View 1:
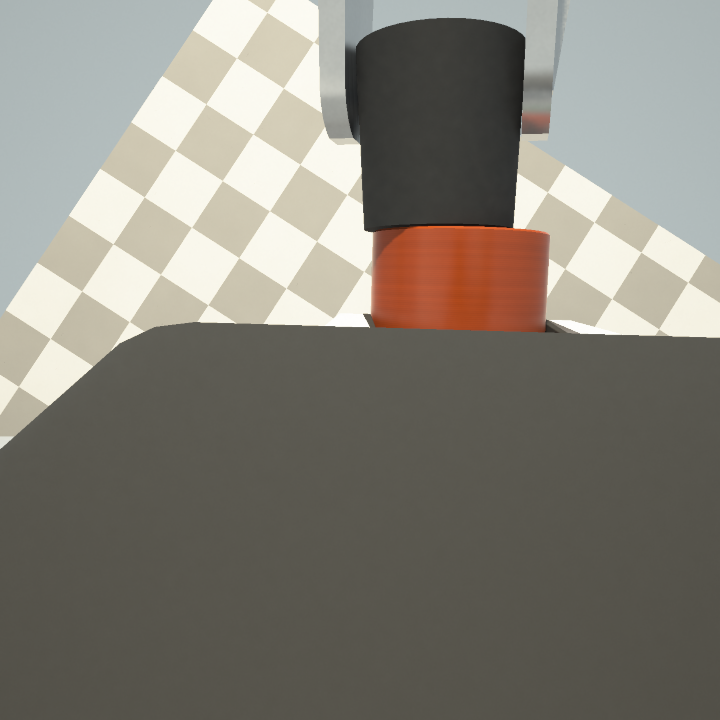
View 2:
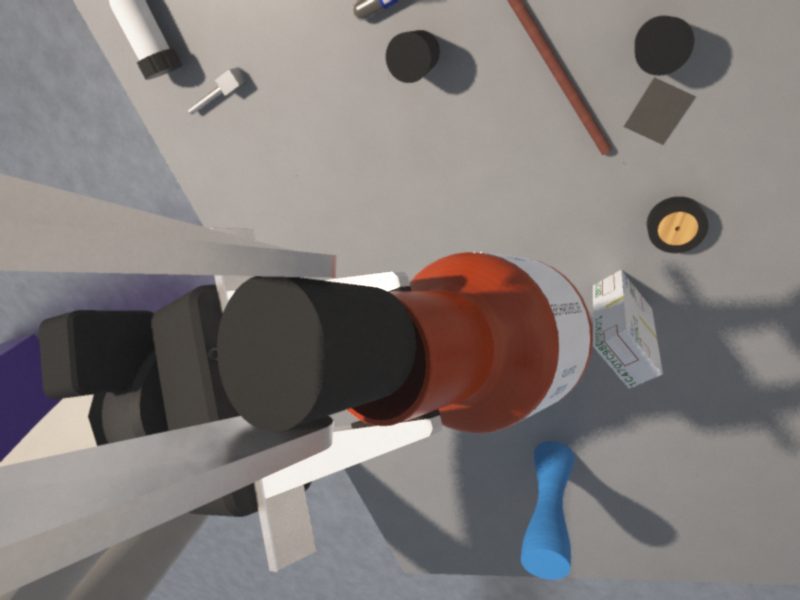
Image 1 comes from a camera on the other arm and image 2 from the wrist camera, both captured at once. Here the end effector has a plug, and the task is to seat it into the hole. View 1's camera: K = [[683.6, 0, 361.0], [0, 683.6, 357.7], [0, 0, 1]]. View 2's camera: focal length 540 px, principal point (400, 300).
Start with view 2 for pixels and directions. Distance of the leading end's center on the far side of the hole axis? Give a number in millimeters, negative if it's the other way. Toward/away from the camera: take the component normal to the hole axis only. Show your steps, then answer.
View 2: leading end at (368, 342), hole at (374, 359)
View 1: leading end at (437, 230), hole at (460, 233)
Let g be the gap along the axis, d the offset away from view 2's camera, and s the offset downward in view 2
s ≈ -4.5 mm
In view 2 it looks 0.7 mm out along the axis: 0.62 g + 0.79 d + 0.02 s = 0.7
In view 1 it looks 0.6 mm out along the axis: 1.0 g + 0.07 d - 0.01 s = 0.6
Solving: g = 0.5 mm, d = 0.6 mm
Answer: 0.6
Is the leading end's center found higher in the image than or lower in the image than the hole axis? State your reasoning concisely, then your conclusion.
Leading end at (368, 342), hole at (374, 359)
Gap along the axis ≈ 0.5 mm
Pushed straight in, it lands at (369, 342)
Its miss has a component of 17.6 px up in the image
Scale that way ≈ 3.86 px/mm
Offset = 17.6 / 3.86 = 4.6 mm
Answer: Higher
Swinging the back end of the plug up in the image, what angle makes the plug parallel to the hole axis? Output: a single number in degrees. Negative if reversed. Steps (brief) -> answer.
Leading end at (368, 342)
30 mm back along its center line: (282, 350)
If it were straight, that would be at (282, 354)
The difference has a component of 3.1 px up in the image
At about 4.68 px/mm, that's 3.1 / 4.68 = 0.7 mm
Its back end leans asin(0.7 / 30) = 1° that way, so its leading end points down in the image
Answer: -1
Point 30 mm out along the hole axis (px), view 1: (466, 77)
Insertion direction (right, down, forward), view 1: [-0.02, 0.99, 0.11]
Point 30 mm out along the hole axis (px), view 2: (288, 374)
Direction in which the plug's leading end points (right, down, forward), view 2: [0.57, 0.00, 0.82]
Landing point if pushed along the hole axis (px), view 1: (437, 232)
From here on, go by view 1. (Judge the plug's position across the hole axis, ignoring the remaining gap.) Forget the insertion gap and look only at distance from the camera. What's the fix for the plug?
Move it away from the camera.
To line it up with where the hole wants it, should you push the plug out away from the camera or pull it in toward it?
Push out
